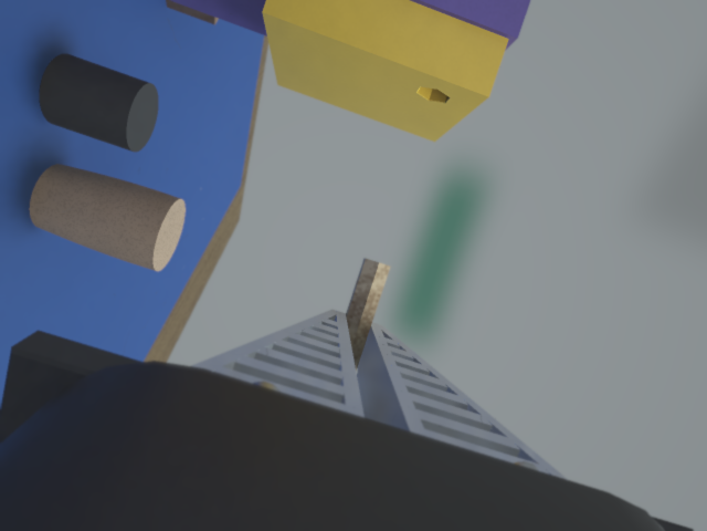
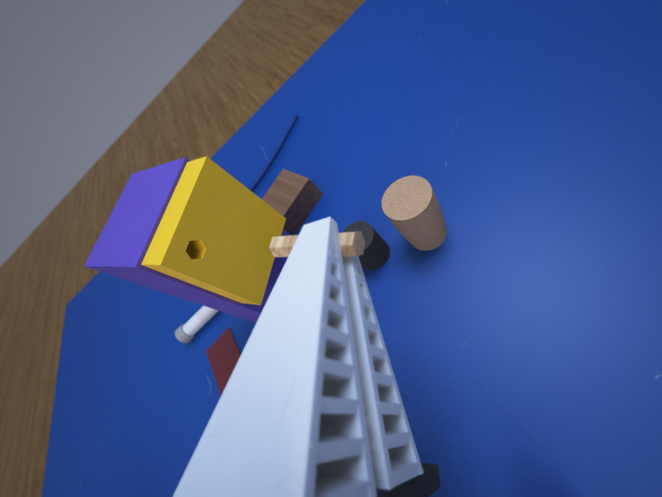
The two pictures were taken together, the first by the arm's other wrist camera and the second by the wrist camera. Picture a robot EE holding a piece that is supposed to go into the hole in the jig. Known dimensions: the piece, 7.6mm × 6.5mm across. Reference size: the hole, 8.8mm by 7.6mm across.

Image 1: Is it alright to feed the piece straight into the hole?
Yes. It's lined up and straight, so push it straight in.
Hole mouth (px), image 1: (433, 95)
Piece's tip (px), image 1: (377, 262)
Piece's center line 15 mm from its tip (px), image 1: (358, 318)
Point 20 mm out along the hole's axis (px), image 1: (407, 171)
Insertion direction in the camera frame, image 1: [0.32, -0.95, -0.02]
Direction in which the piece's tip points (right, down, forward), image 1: [0.31, -0.95, -0.02]
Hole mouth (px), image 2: (196, 249)
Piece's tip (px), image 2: (277, 246)
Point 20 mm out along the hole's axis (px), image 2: (228, 248)
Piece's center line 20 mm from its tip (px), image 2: (327, 244)
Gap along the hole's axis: 44.0 mm
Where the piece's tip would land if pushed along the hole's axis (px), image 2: (196, 249)
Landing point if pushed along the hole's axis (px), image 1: (433, 95)
